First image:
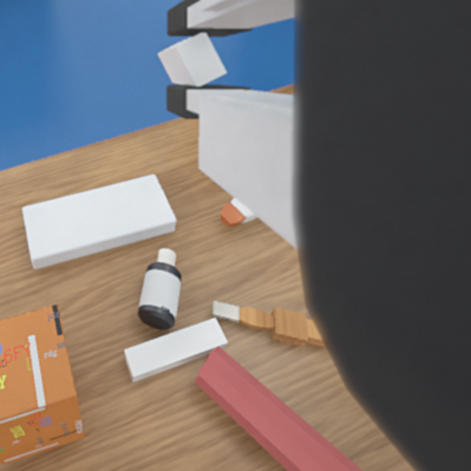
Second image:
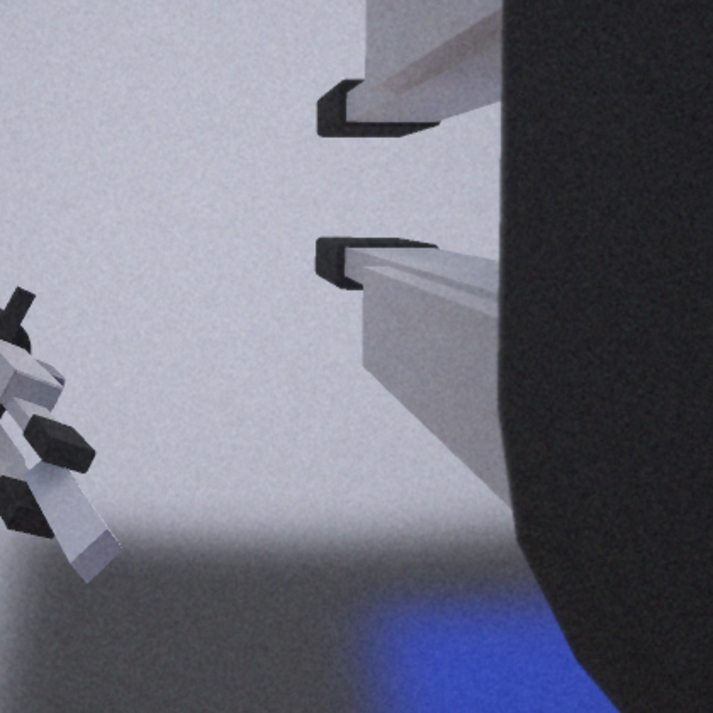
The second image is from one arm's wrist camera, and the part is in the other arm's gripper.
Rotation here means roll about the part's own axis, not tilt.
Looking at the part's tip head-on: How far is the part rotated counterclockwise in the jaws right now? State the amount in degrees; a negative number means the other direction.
-28

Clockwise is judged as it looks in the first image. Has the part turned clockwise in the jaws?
No

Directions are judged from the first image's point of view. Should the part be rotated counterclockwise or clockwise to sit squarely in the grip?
Clockwise

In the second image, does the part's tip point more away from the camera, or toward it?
Toward

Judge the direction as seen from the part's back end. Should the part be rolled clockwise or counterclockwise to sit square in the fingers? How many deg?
Clockwise, 28°
